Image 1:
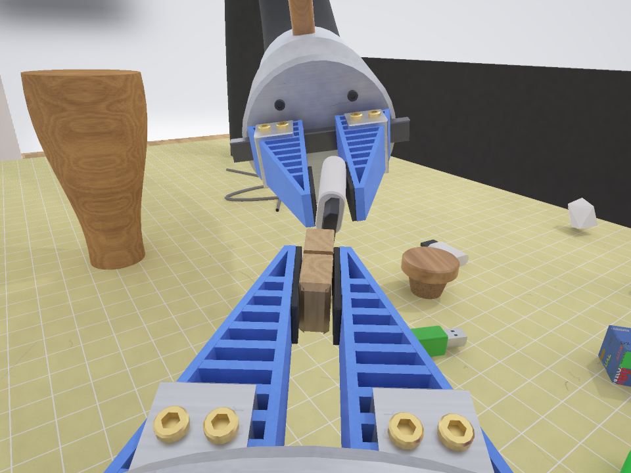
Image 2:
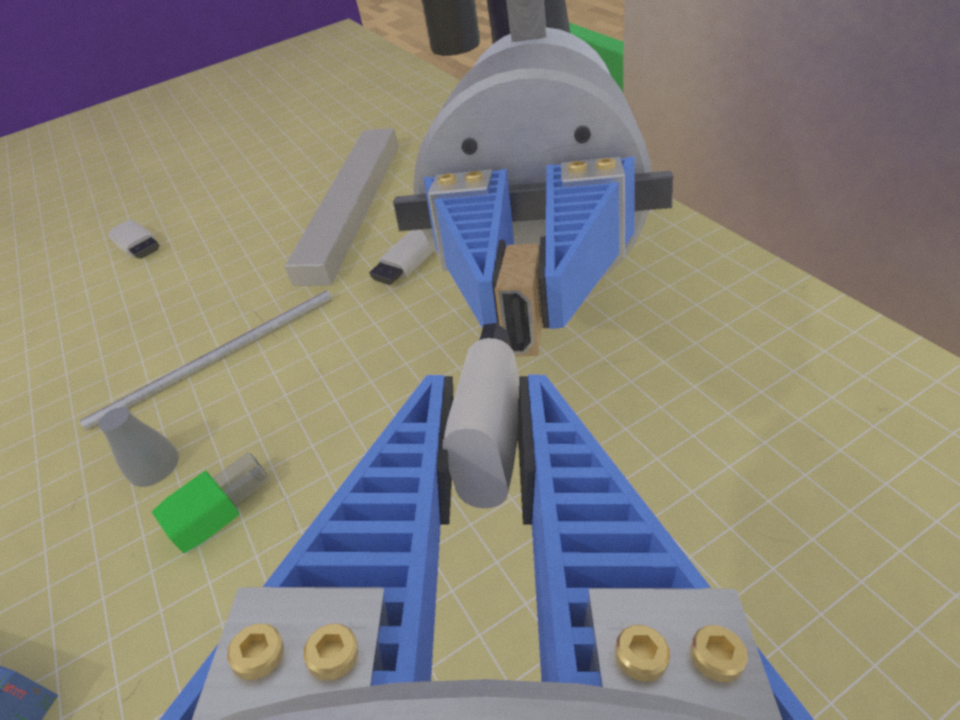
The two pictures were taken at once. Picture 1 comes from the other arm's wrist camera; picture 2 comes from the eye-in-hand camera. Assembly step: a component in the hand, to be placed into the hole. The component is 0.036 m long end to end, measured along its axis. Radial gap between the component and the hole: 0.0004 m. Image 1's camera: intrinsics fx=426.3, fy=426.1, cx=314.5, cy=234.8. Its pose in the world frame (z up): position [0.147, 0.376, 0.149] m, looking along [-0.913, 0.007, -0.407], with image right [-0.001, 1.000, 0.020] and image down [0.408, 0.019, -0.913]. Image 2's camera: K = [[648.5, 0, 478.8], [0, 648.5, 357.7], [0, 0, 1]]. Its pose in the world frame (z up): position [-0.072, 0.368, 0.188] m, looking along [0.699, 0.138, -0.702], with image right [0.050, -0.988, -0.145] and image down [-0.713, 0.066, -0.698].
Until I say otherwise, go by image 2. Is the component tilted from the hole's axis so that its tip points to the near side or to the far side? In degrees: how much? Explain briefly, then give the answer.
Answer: If it were straight, the component would be seen about 34° from end-on
It's seen about 33° from end-on
Its rear end leans 34 - 33 = 1° to the near side, so its tip points to the far side
So: Far side, 1°
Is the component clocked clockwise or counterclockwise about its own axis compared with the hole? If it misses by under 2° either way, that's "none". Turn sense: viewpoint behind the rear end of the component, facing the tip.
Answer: Counterclockwise
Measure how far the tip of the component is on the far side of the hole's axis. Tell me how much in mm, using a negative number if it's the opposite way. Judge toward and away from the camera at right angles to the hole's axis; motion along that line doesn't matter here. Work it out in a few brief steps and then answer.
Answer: Image 2: tip at (501,351), hole at (517,323)
Image 1: tip at (328,230), hole at (319,252)
Let g be the gap along the axis, d the offset away from image 2's camera, and s the offset to the right in image 2
s ≈ -2.2 mm
In image 2 it looks 6.4 mm out along the axis: 0.51 g + 0.86 d + 0.01 s = 6.4
In image 1 it looks 7.3 mm out along the axis: 0.63 g - 0.74 d - 0.24 s = 7.3
Solving: g = 11.5 mm, d = 0.6 mm
So: 0.6
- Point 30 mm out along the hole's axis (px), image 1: (324,199)
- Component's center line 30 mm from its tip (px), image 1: (332,183)
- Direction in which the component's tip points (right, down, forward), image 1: [-0.07, 0.60, -0.79]
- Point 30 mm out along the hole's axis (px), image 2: (502,406)
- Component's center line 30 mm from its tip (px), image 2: (480,447)
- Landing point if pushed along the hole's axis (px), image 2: (507,323)
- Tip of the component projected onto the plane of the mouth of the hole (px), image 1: (327,253)
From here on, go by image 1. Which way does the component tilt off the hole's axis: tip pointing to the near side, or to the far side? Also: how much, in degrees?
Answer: Far side, 1°
